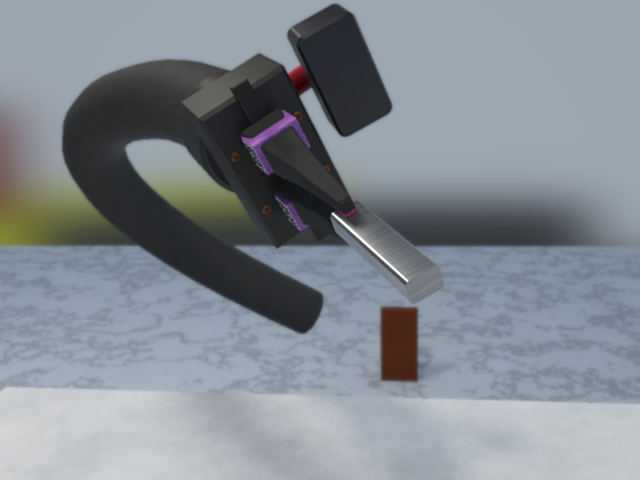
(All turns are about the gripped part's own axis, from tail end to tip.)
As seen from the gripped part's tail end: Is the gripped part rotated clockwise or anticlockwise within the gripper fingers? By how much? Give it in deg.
anticlockwise, 7°
